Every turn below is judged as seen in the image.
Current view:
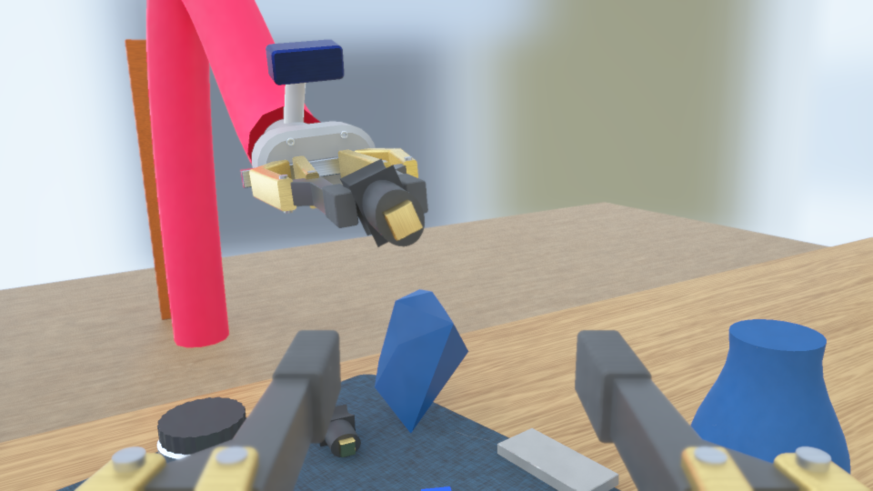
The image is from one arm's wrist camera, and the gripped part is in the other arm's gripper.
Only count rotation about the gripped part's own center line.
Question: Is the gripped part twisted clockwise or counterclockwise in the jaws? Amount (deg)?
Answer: 18 degrees counterclockwise
